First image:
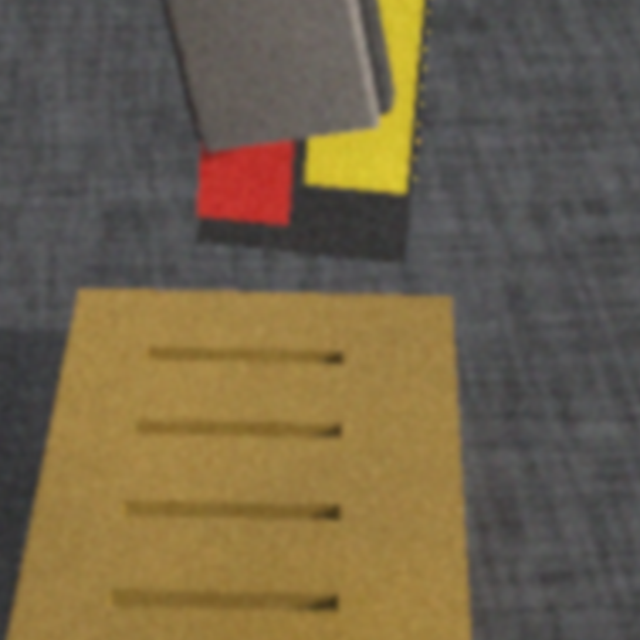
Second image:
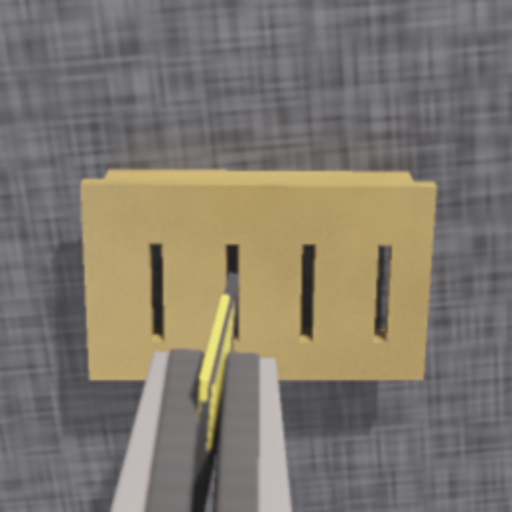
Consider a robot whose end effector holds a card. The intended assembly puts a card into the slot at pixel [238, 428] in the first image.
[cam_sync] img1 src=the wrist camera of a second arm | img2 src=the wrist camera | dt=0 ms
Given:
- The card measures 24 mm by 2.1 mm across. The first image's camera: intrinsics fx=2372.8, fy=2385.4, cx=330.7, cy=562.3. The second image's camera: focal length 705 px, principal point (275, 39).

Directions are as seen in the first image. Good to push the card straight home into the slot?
No. Swing the card's back end 3° left and 4° toward the camera, pivoting on its leading end. Turn it 4° counterclockwise, as seen from its back end. Move the card 7.5 mm left and 0.7 mm away from the camera. Then guide it straight in.

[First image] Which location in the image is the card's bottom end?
(301, 250)

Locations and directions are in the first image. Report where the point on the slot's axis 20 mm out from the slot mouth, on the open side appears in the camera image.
(236, 281)

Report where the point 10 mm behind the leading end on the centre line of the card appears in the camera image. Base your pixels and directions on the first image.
(307, 167)

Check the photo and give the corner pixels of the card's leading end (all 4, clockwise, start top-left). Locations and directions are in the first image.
(199, 236), (406, 256), (405, 264), (196, 243)

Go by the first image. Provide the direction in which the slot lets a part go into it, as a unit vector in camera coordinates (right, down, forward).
[-0.02, 0.81, 0.58]

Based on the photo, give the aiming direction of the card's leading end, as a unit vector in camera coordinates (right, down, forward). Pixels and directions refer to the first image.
[-0.07, 0.85, 0.51]

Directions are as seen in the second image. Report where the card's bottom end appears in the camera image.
(229, 330)

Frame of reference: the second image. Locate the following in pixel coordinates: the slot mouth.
(232, 293)

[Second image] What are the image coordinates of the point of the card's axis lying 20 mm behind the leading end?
(213, 399)

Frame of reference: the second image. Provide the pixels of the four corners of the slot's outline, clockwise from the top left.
(225, 243), (239, 243), (239, 342), (225, 342)

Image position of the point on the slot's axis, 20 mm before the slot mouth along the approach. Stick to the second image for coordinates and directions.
(227, 349)

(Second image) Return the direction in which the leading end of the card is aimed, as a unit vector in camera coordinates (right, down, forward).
[0.06, -0.16, 0.99]

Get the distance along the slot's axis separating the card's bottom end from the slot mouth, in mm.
24.5

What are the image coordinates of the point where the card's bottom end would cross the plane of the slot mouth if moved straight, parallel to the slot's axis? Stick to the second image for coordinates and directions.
(234, 264)

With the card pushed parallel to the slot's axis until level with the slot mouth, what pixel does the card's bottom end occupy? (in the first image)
(300, 432)
